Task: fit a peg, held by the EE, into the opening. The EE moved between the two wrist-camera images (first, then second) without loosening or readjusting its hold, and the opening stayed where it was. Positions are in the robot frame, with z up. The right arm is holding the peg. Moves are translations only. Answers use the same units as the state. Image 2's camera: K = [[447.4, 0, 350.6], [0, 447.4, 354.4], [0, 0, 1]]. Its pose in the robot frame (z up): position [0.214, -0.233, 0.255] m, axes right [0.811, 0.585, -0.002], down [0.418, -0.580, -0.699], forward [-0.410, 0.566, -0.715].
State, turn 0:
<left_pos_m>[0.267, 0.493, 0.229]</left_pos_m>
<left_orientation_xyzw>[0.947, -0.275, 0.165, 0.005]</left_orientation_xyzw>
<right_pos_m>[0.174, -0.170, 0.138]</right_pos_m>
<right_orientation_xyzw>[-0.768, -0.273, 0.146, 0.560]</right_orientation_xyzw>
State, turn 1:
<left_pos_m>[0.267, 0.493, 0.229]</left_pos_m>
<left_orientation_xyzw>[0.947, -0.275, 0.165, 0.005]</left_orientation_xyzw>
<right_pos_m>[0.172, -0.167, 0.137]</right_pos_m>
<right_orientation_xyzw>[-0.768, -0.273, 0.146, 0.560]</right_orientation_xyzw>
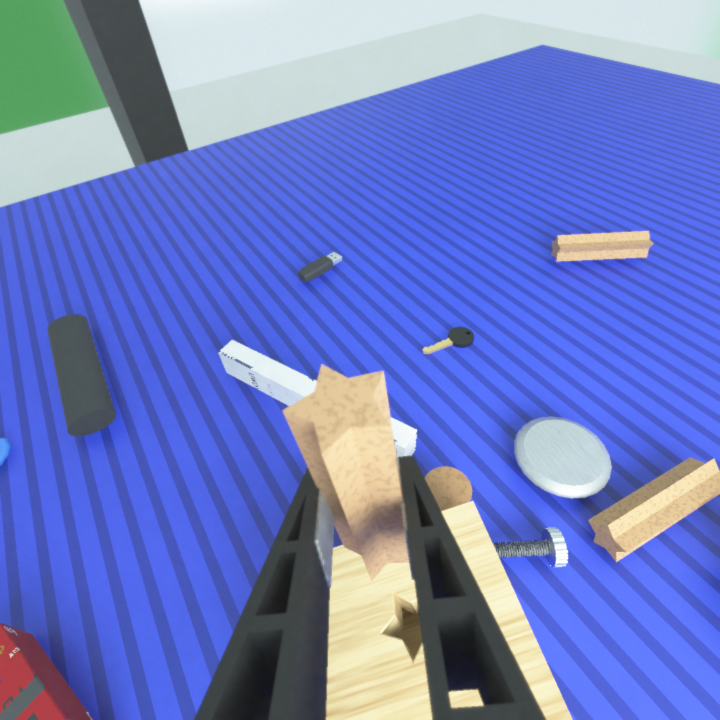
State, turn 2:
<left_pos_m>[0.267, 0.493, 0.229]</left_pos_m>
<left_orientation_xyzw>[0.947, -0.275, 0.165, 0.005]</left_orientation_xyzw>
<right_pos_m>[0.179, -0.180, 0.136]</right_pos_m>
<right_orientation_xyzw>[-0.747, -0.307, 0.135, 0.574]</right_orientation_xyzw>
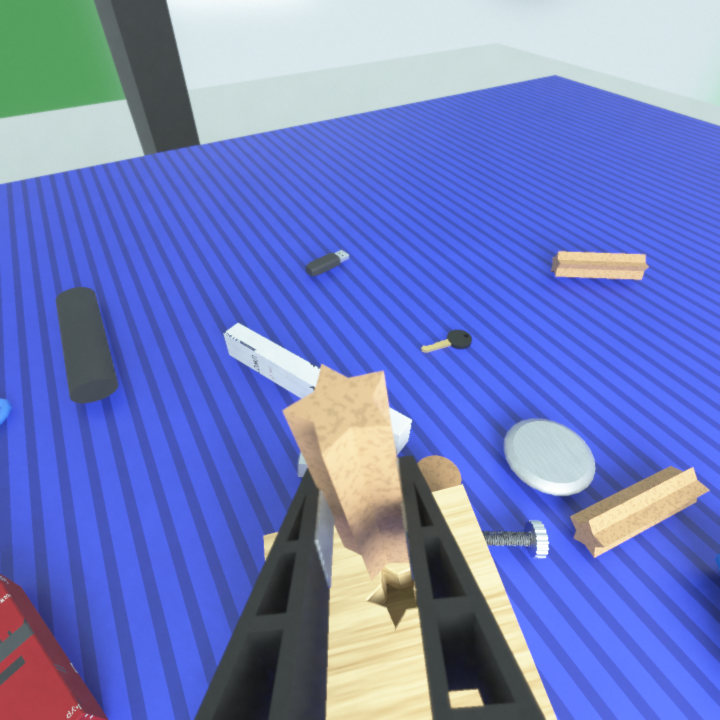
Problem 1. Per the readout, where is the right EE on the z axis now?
0.136

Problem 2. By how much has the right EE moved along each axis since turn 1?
[0.007, -0.013, -0.001]

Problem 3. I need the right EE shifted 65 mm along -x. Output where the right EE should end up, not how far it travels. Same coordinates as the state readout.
[0.114, -0.180, 0.136]

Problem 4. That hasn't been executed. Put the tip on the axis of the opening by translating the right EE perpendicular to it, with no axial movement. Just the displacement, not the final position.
[0.001, 0.001, 0.000]
